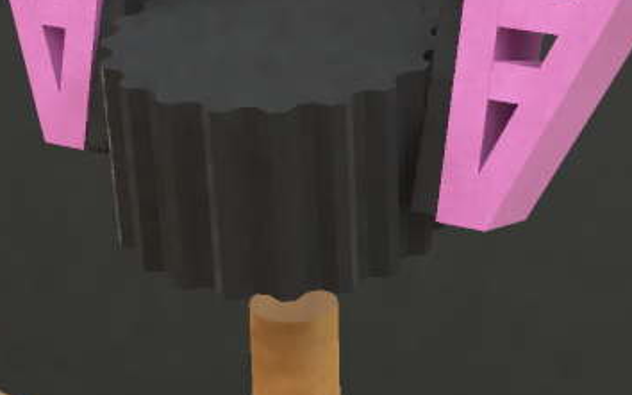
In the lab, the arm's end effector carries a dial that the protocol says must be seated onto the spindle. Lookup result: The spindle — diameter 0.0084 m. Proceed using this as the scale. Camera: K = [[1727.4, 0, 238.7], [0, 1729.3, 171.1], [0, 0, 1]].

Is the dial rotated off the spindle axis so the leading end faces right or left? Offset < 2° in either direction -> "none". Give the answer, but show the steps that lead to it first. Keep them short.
Leading end at [281, 213]
10 mm back along its center line: [275, 114]
If it were straight, that would be at [277, 109]
The difference has a component of 2.3 px left
At about 11.36 px/mm, that's 2.3 / 11.36 = 0.2 mm
Its back end leans asin(0.2 / 10) = 1° that way, so its leading end points right
Answer: none
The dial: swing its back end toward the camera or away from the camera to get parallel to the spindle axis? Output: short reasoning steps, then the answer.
Leading end at [281, 213]
10 mm back along its center line: [275, 114]
If it were straight, that would be at [277, 109]
The difference has a component of 4.5 px toward the camera
At about 3.71 px/mm, that's 4.5 / 3.71 = 1.2 mm
Its back end leans asin(1.2 / 10) = 7° that way, so its leading end points away from the camera
Answer: away
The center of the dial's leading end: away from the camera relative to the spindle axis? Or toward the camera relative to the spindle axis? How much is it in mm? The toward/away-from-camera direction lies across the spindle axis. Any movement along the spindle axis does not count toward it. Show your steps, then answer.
Leading end at [281, 213], spindle at [293, 303]
Gap along the axis ≈ 11.1 mm
Pushed straight on, it lands at [284, 324]
Its miss has a component of 21.5 px toward the camera
Scale that way ≈ 4.64 px/mm
Offset = 21.5 / 4.64 = 4.6 mm
Answer: toward, 4.6 mm
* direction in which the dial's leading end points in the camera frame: [0.06, 0.88, 0.47]
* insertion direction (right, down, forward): [0.04, 0.93, 0.36]
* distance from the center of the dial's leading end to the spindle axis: 4.7 mm
